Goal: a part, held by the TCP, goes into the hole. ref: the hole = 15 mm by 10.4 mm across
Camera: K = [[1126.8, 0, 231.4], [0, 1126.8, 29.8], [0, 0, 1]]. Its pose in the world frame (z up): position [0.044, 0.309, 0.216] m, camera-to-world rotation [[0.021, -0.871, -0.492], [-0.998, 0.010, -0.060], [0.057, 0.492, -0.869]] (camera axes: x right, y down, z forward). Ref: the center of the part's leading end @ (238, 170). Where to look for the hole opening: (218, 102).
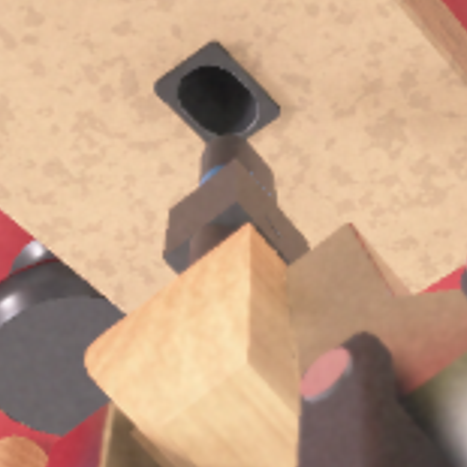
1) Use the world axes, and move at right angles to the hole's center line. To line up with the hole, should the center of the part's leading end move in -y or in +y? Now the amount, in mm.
+y, 2.4 mm

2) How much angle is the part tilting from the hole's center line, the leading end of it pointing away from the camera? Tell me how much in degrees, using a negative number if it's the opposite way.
+17

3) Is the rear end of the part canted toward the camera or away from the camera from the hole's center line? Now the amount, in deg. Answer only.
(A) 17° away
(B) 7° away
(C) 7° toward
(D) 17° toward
D

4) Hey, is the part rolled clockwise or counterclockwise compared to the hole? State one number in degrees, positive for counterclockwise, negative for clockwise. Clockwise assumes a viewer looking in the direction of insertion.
0

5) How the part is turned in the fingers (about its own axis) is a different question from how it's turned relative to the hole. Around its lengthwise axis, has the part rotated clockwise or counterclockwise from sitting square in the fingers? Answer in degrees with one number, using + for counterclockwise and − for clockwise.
0

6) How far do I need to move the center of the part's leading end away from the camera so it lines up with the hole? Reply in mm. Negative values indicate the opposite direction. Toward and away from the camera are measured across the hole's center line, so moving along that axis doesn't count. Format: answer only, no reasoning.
-2.8

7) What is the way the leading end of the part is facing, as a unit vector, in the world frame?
[-0.28, -0.06, -0.96]

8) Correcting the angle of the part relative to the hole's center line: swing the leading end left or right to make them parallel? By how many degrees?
left, 2°

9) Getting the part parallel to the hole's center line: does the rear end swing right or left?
right

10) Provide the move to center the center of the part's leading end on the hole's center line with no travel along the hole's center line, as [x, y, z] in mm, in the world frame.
[2.6, 2.4, 0.0]

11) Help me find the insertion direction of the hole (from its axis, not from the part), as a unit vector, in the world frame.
[0.00, 0.00, -1.00]

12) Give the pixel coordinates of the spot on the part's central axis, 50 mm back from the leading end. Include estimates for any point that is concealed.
(241, 325)

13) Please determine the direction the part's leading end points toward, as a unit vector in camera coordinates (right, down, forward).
[0.00, -0.22, 0.97]

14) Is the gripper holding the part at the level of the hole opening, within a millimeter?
no

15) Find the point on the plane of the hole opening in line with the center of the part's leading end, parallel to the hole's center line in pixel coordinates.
(232, 115)
